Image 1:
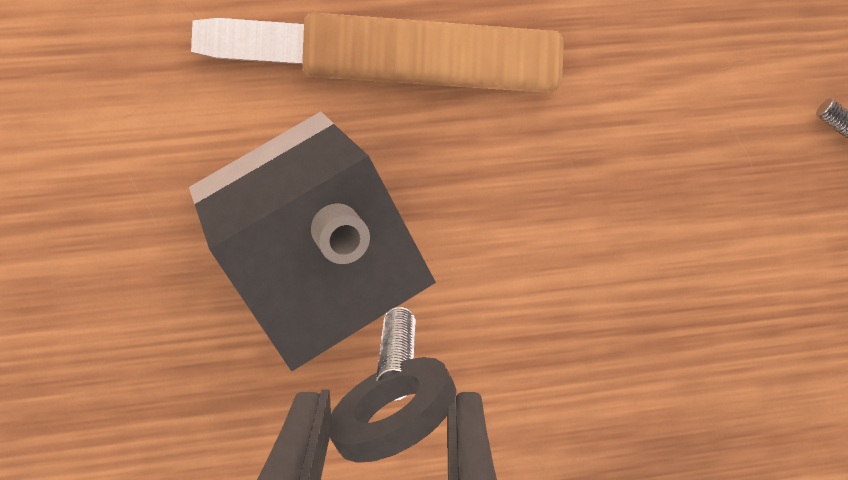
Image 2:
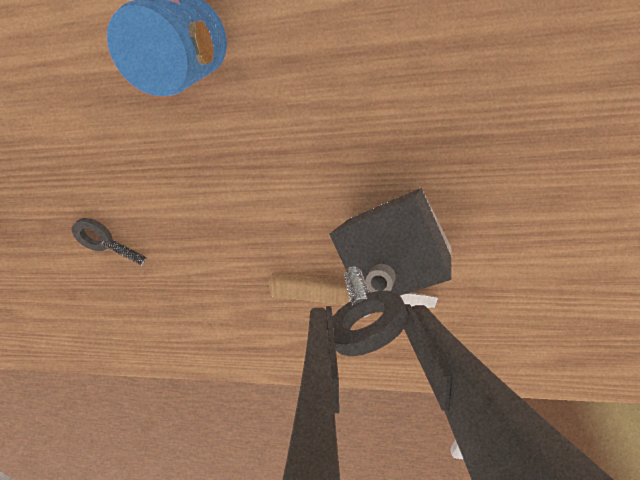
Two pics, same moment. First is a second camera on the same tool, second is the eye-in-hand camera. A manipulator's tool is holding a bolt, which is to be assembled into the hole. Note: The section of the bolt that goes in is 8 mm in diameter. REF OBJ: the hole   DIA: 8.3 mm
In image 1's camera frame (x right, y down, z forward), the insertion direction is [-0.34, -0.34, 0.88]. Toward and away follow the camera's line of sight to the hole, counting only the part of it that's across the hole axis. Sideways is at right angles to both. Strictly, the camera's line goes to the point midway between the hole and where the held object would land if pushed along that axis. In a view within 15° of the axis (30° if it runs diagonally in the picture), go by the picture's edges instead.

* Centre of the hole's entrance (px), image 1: (345, 239)
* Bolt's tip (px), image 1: (399, 320)
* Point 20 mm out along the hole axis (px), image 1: (365, 268)
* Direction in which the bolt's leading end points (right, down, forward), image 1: [0.01, -0.34, 0.94]
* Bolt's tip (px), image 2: (353, 274)
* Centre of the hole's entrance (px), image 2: (378, 283)
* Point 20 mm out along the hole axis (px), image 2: (370, 299)
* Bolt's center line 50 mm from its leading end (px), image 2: (371, 338)
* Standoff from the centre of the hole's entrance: 25.1 mm
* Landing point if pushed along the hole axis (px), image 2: (365, 257)
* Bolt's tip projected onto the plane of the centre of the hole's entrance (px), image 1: (371, 281)

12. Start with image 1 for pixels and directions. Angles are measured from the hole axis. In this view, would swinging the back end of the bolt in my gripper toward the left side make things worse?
Yes

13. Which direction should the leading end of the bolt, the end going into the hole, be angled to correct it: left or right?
left

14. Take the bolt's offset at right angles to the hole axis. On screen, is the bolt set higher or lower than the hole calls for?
lower

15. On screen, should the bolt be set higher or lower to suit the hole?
higher

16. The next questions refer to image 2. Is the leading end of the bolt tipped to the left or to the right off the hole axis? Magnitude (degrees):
Left, 18 degrees

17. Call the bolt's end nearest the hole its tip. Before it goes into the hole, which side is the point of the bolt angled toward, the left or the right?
It's angled toward the left.
